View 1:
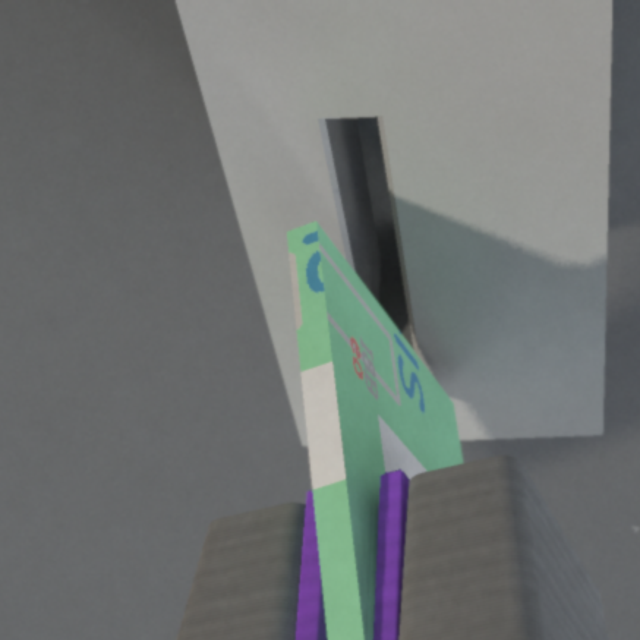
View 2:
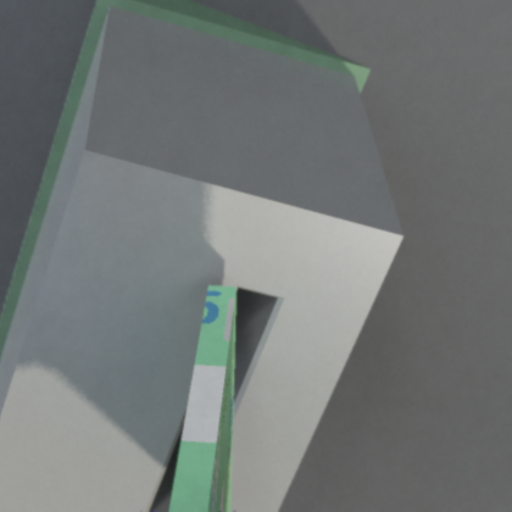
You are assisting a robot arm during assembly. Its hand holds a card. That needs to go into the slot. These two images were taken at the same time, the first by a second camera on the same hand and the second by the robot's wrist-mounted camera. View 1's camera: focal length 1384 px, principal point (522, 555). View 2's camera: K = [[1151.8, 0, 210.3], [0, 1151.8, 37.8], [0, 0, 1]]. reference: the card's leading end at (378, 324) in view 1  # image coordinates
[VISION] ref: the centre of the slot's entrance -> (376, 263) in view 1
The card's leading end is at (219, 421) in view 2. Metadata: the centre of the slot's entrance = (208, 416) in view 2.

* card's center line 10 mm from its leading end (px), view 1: (394, 442)
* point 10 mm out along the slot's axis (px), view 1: (370, 373)
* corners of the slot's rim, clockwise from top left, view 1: (324, 123), (377, 120), (417, 376), (375, 378)
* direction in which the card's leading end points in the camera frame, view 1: [-0.15, -0.88, 0.45]
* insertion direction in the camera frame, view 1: [-0.02, -0.85, 0.53]
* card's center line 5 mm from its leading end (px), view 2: (214, 462)
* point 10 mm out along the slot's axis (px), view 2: (210, 510)
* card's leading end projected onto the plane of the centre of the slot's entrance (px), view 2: (218, 392)
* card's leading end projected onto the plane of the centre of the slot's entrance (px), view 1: (380, 289)

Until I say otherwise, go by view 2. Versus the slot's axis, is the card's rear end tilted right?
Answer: no

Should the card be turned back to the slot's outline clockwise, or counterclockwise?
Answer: clockwise

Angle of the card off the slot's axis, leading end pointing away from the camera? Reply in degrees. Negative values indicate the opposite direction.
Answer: 7.5

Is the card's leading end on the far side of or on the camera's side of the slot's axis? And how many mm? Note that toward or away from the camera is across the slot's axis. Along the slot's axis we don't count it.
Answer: camera's side, 2.4 mm

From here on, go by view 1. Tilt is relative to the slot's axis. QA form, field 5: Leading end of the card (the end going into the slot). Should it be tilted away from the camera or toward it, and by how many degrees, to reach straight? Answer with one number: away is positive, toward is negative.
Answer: 4.0°

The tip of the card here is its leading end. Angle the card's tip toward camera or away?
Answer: away

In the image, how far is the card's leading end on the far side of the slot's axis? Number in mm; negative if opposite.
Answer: 2.6
